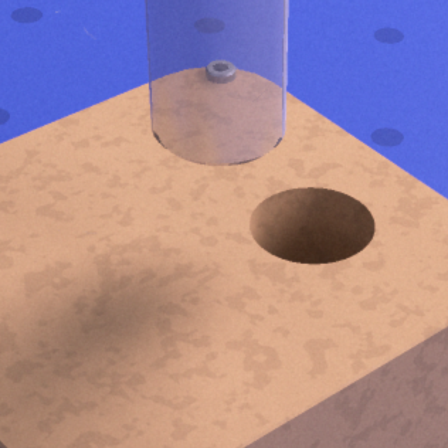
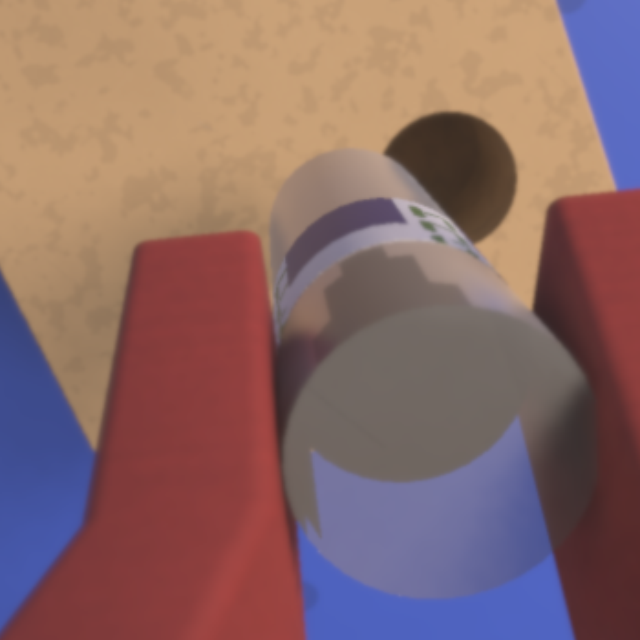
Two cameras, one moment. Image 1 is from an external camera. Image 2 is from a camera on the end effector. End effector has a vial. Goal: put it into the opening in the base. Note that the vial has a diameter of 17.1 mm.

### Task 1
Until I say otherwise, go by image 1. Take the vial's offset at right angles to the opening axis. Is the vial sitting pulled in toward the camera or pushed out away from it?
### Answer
Pulled in toward the camera, 5.2 mm.
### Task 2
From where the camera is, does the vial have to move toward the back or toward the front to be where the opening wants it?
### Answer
back
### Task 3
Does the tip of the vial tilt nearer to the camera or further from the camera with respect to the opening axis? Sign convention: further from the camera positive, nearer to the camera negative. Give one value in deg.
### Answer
-1
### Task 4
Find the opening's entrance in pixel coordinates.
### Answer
[312, 224]
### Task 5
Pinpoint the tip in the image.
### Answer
[218, 131]
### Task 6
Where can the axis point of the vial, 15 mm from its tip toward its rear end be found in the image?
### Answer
[217, 27]
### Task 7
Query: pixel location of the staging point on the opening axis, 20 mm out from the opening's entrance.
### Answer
[313, 103]
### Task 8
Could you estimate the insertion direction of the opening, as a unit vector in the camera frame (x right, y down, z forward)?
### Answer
[-0.08, 0.71, 0.70]
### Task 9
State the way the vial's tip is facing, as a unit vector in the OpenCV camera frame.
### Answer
[-0.10, 0.72, 0.69]
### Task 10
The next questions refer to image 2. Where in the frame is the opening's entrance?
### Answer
[446, 183]
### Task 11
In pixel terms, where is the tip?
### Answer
[348, 227]
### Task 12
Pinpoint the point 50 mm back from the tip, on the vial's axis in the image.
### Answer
[418, 397]
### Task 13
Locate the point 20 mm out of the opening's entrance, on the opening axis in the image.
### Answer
[474, 216]
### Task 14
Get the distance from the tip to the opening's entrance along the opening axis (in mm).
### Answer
18.9 mm
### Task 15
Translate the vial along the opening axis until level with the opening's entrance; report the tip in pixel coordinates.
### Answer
[339, 194]
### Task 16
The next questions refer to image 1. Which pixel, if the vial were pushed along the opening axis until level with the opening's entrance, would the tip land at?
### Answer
[223, 247]
